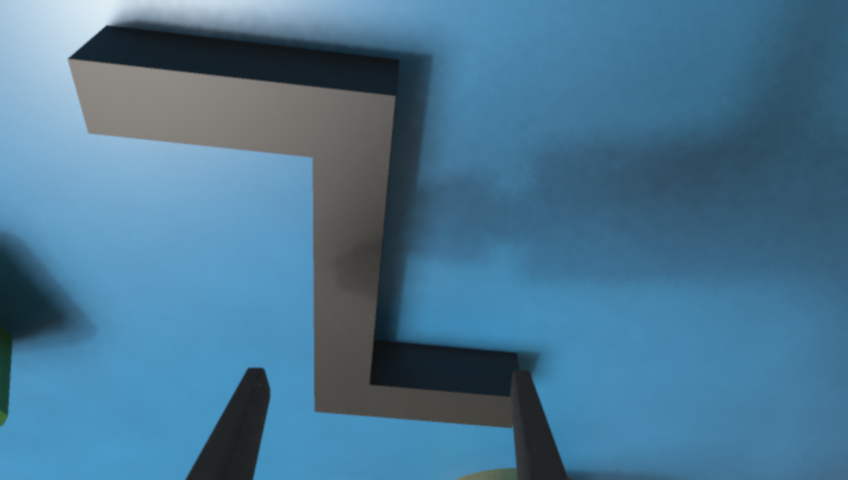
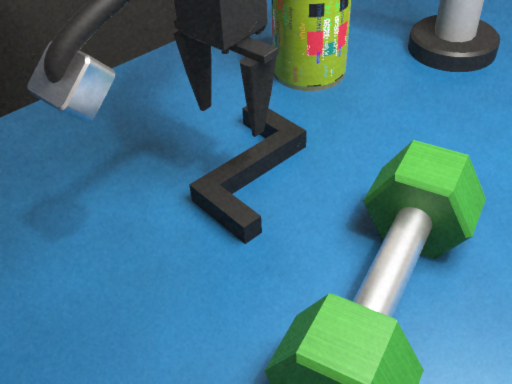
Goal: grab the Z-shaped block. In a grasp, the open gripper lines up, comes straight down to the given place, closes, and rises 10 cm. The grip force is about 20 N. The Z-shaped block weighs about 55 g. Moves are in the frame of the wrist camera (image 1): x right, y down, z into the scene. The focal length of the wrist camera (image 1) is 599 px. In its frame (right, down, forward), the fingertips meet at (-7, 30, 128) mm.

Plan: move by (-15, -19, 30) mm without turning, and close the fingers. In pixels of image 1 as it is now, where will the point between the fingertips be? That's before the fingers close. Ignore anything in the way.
(337, 280)

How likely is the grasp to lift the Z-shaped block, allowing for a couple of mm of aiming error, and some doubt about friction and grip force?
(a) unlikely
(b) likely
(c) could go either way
b
